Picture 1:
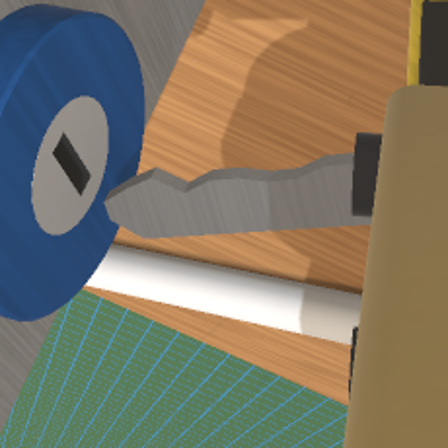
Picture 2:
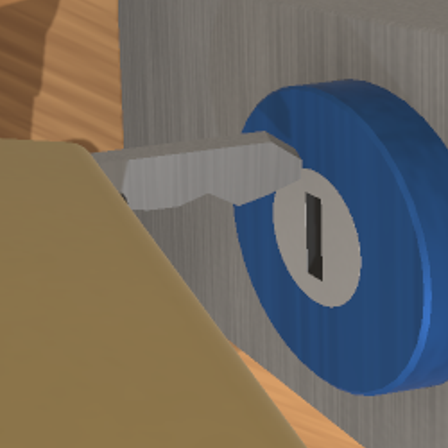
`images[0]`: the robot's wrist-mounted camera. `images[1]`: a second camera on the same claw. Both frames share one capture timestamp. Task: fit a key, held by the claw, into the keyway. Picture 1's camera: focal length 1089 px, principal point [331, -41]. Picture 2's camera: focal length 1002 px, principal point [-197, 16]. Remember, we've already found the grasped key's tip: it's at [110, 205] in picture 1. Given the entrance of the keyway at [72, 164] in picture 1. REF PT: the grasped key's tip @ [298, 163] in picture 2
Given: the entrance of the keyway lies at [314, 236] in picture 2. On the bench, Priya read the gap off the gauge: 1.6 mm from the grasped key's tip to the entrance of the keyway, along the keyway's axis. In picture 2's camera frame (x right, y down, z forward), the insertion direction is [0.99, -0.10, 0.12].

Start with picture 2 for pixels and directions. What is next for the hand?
Swing the key's rear end 15° nearer to the camera, pivoting on its leading end. Twist it 22° anticlockwise, as seen from its rear end. Move the key 7 mm toward the bottom of the picture and 3 mm further from the camera. Then guide it straight in.
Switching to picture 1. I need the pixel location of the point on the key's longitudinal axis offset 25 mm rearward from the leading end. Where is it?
[340, 189]
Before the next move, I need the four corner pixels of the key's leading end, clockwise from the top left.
[109, 191], [115, 208], [110, 220], [104, 202]
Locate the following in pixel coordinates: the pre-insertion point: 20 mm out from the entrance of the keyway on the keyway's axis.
[255, 205]
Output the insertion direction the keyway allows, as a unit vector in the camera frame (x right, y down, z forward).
[-0.94, -0.14, 0.30]
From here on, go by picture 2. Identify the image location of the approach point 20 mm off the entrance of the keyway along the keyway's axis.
[129, 262]
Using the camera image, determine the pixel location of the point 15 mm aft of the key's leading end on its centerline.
[145, 182]
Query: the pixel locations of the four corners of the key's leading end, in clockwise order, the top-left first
[295, 148], [302, 160], [301, 178], [294, 167]
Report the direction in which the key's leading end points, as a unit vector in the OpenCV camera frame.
[0.98, -0.15, -0.14]
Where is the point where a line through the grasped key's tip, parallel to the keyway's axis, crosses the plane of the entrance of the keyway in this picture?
[312, 161]
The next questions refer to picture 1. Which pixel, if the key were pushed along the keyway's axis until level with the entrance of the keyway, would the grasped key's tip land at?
[96, 202]
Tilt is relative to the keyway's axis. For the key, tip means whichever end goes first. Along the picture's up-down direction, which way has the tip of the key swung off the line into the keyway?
Downward
